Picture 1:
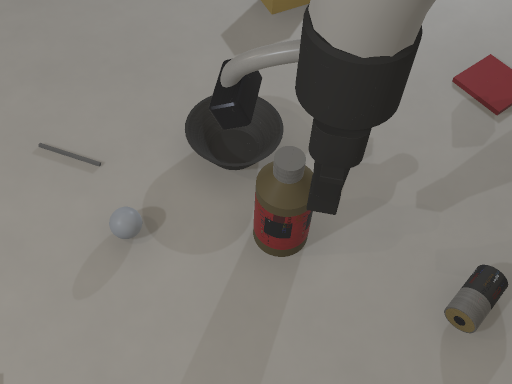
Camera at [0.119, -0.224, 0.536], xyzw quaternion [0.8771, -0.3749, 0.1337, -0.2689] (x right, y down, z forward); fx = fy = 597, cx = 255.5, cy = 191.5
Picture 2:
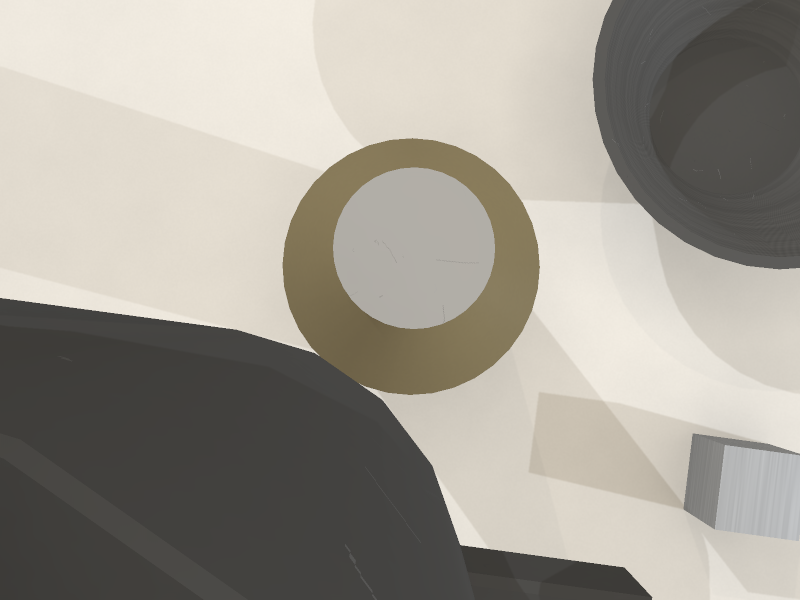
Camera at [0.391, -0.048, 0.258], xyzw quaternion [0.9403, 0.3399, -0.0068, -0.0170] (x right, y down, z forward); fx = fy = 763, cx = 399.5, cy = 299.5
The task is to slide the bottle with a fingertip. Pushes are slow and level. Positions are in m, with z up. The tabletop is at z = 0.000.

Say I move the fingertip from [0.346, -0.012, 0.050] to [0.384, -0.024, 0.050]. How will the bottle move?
It slides along, and stays upright.
